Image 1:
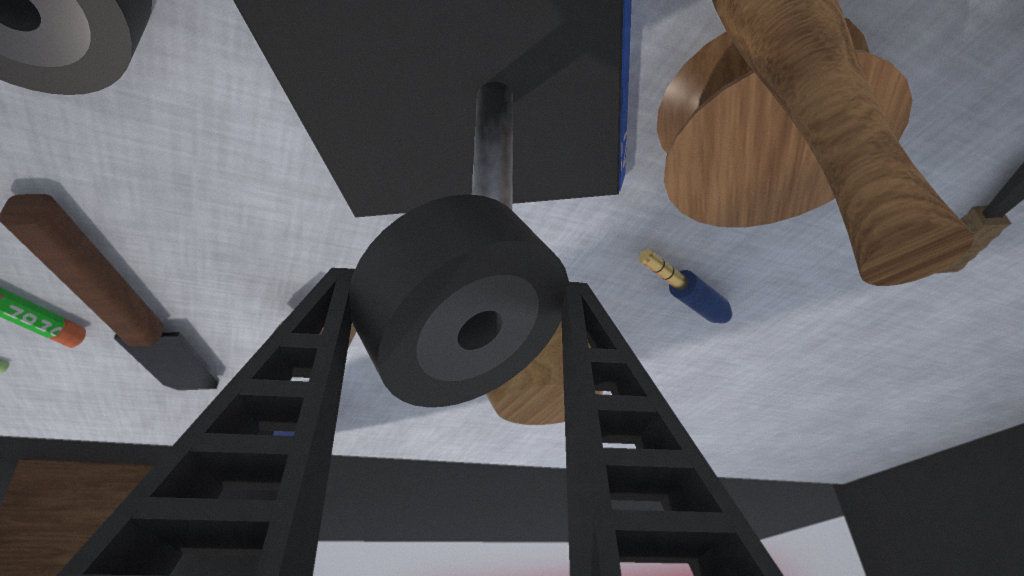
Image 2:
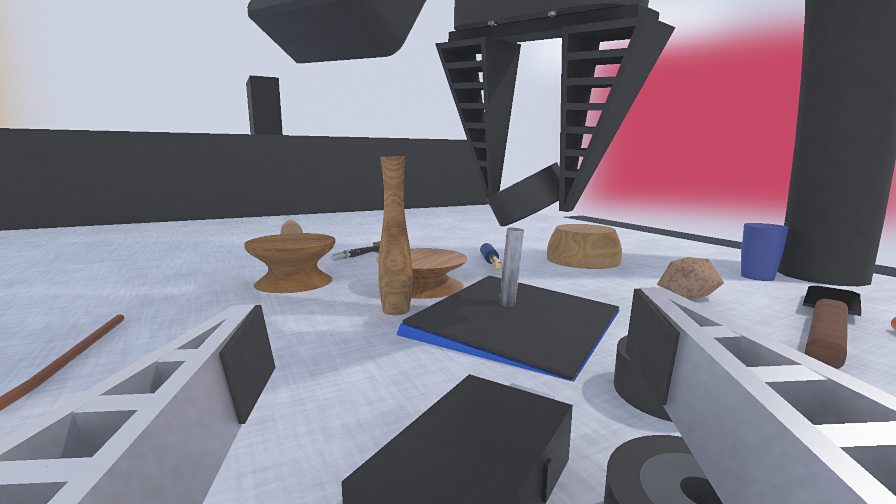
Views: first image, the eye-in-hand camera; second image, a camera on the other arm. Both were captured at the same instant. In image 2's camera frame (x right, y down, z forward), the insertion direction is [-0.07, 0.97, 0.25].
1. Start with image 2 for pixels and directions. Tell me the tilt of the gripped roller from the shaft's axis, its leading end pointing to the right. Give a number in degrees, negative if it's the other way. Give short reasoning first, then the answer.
Leading end at [535, 209]
10 mm back along its center line: [527, 193]
If it were straight, that would be at [537, 191]
The difference has a component of 10.1 px to the left
At about 1.86 px/mm, that's 10.1 / 1.86 = 5.4 mm
Its back end leans asin(5.4 / 10) = 33° that way, so its leading end points to the right
Answer: 33
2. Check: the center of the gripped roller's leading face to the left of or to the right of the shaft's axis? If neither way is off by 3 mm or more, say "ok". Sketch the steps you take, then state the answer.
Leading end at [535, 209], shaft at [515, 229]
Gap along the axis ≈ 12.9 mm
Pushed straight on, it lands at [532, 232]
Its miss has a component of 17.4 px to the right
Scale that way ≈ 1.8 px/mm
Offset = 17.4 / 1.8 = 9.7 mm
Answer: Right
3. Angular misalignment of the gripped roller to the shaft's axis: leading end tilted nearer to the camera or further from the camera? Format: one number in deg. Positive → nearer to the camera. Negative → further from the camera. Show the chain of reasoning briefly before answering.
If it were straight, the gripped roller would be seen about 82° from end-on
It's seen about 85° from end-on
Its back end leans 85 - 82 = 3° further from the camera, so its leading end points nearer to the camera
Answer: 3
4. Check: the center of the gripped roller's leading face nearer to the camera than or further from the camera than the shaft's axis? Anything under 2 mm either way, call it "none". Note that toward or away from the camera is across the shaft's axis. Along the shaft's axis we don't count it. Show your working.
Image 2: leading end at [535, 209], shaft at [515, 229]
Image 1: leading end at [442, 278], shaft at [491, 229]
Let g be the gap along the axis, d the offset away from image 2's camera, and s the offset to the right in image 2
s ≈ 9.7 mm
In image 2 it looks 11.9 mm out along the axis: 0.98 g + 0.19 d = 11.9
In image 1 it looks -10.3 mm across the axis (right is positive): 0.51 d - 0.86 s = -10.3
Solving: g = 12.9 mm, d = -3.8 mm
Answer: Nearer
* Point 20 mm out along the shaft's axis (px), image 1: [489, 304]
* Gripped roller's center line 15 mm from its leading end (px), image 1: [474, 321]
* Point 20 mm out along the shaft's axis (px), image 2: [519, 194]
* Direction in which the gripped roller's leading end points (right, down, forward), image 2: [0.46, 0.88, 0.08]
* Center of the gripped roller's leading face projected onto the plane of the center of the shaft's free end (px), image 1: [446, 231]
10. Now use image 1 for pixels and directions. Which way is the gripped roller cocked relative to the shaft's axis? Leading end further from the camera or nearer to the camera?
Further
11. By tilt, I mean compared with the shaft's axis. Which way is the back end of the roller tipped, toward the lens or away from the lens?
Toward the lens
